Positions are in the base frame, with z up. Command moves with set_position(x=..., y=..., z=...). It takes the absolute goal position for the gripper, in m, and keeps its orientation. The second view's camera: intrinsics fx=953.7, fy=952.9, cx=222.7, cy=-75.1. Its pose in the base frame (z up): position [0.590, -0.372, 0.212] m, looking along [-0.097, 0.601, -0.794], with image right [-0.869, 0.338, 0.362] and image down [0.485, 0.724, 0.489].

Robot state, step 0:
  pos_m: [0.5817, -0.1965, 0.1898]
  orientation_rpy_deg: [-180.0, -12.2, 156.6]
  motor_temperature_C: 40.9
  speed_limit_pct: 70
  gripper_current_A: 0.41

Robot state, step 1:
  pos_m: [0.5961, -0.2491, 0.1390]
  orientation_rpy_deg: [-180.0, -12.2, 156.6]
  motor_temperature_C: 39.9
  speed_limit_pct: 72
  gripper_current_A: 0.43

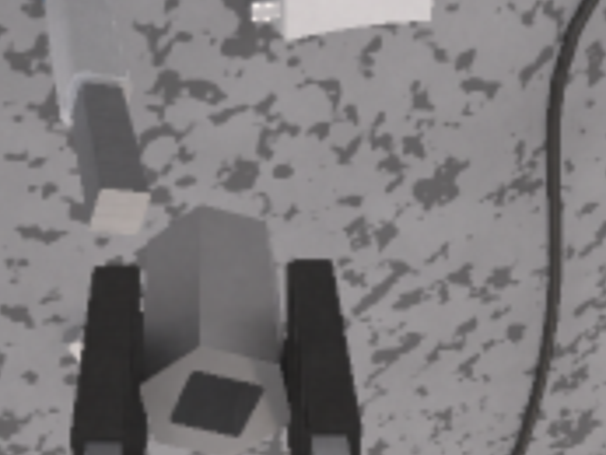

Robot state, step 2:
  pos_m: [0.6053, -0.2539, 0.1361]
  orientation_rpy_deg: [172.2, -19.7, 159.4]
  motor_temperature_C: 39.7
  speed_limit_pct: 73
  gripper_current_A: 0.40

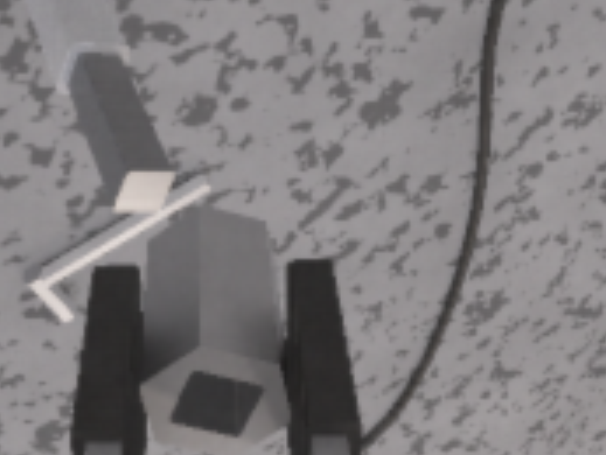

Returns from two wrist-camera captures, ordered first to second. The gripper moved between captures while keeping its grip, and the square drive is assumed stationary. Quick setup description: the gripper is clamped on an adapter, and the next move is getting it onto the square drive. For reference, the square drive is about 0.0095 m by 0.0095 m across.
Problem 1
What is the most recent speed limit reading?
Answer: 73%
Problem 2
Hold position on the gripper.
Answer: set_position(x=0.6053, y=-0.2539, z=0.1361)
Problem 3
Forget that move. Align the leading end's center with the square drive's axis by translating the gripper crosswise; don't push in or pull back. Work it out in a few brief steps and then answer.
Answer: Now at [0.6053, -0.2539, 0.1361]
Move by [0.0072, 0.0088, 0.0000]
x: 0.6053 + 0.0072 = 0.6125
y: -0.2539 + 0.0088 = -0.2451
z: 0.1361 + 0.0000 = 0.1361
Answer: set_position(x=0.6125, y=-0.2451, z=0.1361)
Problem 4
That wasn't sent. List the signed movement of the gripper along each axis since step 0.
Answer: [0.0236, -0.0574, -0.0537]
